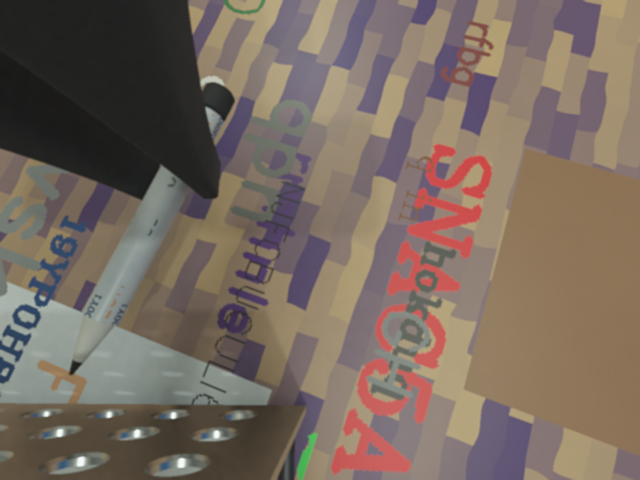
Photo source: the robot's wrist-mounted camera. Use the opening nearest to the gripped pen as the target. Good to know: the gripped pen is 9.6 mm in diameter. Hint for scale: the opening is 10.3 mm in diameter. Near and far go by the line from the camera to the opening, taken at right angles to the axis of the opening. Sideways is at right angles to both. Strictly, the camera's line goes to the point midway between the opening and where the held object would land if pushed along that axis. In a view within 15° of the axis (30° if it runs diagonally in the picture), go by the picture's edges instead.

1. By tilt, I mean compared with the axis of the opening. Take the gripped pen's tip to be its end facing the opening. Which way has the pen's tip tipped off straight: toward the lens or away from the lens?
Away from the lens, by 14°.
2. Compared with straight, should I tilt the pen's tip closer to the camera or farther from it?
Closer to the camera.
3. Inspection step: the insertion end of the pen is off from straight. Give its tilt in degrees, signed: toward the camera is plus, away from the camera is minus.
-14°
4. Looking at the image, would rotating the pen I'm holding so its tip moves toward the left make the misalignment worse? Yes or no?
Yes
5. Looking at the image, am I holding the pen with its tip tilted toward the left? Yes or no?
Yes
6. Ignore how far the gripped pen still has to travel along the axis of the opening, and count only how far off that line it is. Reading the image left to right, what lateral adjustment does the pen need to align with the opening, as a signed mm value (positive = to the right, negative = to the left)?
-1 mm
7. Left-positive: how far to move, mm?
1 mm
